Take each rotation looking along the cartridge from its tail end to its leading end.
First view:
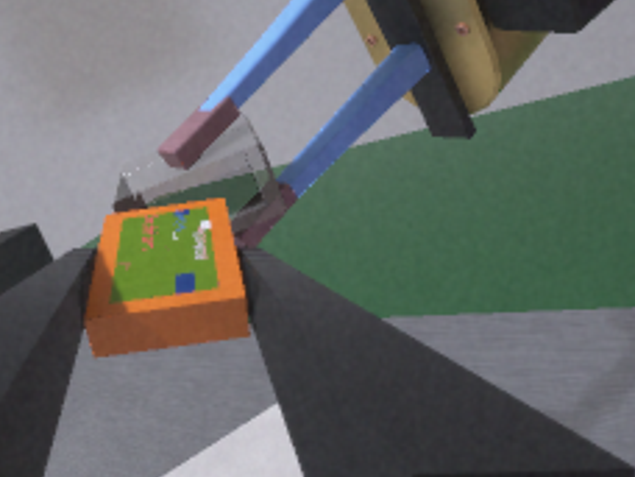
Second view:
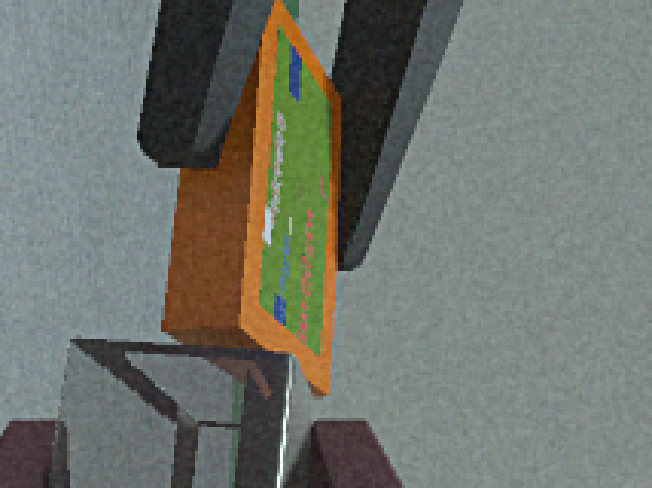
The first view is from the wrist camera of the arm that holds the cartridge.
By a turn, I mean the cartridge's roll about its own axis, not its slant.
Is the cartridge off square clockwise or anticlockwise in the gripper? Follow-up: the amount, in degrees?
anticlockwise, 9.3°
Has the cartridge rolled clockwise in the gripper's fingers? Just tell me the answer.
no
